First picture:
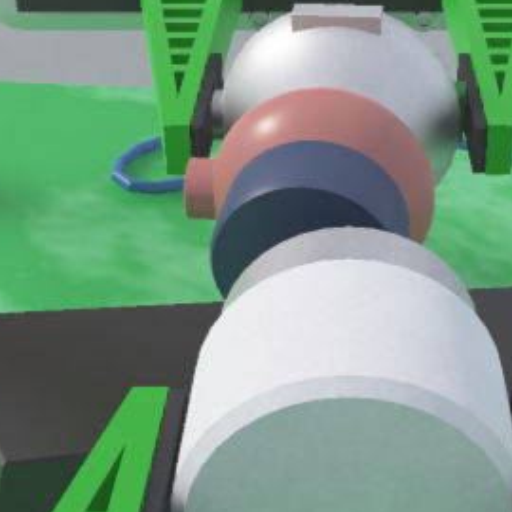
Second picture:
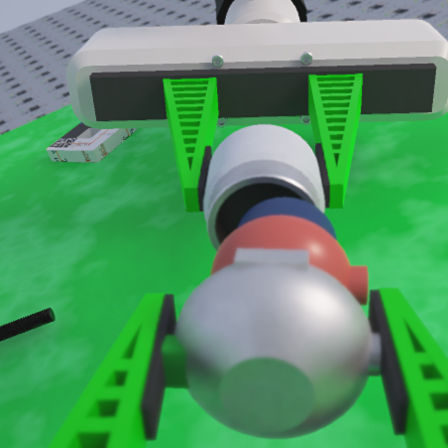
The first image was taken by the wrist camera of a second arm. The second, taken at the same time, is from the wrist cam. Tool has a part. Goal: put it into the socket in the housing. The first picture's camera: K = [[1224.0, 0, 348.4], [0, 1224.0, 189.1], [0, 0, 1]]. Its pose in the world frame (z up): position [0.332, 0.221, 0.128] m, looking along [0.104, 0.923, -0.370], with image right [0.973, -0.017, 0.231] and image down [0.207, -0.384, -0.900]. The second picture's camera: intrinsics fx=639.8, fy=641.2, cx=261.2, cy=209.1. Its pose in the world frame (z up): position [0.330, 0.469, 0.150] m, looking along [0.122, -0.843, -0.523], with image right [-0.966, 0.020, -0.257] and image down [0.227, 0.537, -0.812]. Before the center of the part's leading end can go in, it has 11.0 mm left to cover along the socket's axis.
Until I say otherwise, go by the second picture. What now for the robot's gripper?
Swing the part's back end 5° right and 3° to the far side, pivoting on its leading end. Shift the part 5.1 mm left and 2.4 mm to the far side. Then push it straight in.
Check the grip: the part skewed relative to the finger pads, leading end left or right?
right
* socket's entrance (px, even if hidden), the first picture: [348, 340]
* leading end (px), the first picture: [305, 269]
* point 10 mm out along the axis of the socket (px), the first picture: [348, 292]
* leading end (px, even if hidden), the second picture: [286, 241]
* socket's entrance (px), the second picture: [264, 227]
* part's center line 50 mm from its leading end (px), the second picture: [267, 390]
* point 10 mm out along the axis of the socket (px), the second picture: [264, 248]
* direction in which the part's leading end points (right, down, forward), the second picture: [0.09, -0.43, 0.90]
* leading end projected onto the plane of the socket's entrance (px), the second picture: [284, 217]
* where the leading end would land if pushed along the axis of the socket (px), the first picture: [302, 320]
